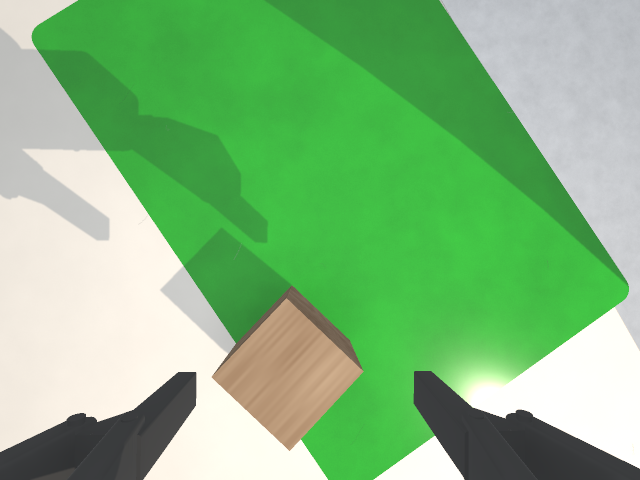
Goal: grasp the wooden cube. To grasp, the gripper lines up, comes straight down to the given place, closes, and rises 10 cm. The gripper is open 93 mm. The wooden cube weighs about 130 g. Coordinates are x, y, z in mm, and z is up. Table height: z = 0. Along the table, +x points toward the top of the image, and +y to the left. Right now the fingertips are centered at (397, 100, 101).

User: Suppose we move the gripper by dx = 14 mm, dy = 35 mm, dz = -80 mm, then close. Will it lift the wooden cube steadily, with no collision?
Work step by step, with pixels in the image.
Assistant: Open fingertips: (185, 315) and (324, 316)
Their height above the table: 21 mm
Way in: a finger hits the wooden cube at (328, 344).
Answer: No.

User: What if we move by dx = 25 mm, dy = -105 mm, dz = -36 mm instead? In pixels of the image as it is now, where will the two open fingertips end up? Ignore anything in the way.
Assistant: (412, 310) and (576, 311)
